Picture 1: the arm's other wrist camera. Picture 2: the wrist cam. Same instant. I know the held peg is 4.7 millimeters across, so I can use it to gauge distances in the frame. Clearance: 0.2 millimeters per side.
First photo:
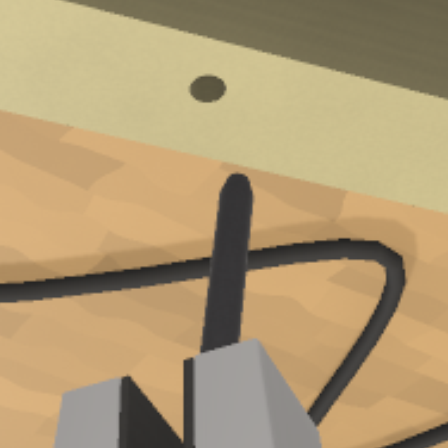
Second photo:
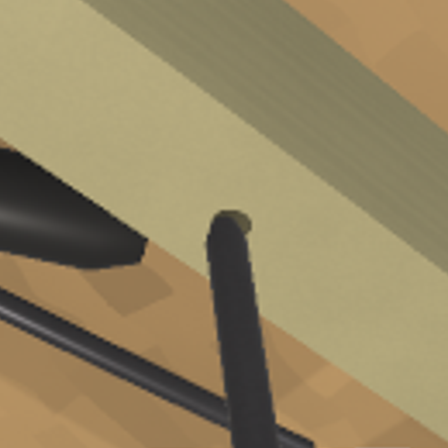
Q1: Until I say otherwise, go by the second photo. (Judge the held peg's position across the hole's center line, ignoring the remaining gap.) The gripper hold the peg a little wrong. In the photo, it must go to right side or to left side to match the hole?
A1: Right side

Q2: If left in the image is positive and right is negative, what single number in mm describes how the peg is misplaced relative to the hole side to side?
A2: +0.8 mm

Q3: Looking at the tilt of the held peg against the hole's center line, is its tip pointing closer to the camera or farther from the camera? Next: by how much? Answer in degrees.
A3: closer, 2.3°

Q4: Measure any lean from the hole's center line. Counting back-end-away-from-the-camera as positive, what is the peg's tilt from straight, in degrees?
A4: 2.3 degrees

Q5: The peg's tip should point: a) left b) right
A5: b

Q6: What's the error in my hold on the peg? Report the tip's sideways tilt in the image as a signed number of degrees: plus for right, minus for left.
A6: -7.1°

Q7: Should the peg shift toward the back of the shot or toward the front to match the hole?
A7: Toward the back

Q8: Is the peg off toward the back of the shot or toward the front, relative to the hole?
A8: Toward the front

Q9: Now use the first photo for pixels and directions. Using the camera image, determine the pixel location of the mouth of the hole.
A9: (207, 88)

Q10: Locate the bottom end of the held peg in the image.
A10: (238, 181)

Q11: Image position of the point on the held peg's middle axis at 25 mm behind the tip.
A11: (222, 326)

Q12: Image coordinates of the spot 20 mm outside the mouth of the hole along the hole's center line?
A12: (212, 194)

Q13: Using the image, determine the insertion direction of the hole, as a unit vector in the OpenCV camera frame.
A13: [-0.01, -0.75, 0.66]

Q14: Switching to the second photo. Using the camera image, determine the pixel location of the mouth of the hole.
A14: (230, 225)

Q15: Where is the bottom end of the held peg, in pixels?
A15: (223, 226)

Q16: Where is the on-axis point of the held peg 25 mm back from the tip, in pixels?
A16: (248, 394)

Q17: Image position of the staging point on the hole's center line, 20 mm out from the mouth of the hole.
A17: (227, 341)

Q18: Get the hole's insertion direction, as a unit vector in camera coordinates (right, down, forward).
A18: [0.01, -0.68, 0.73]

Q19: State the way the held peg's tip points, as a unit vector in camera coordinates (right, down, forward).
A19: [-0.11, -0.71, 0.69]

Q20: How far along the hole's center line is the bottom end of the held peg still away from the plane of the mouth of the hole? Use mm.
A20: 10.3 mm

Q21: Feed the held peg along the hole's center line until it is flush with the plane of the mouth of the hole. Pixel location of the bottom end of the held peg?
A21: (226, 169)

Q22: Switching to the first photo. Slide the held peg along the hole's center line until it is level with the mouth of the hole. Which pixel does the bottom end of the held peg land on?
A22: (234, 129)

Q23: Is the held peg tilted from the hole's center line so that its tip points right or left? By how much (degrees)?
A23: right, 7.4°
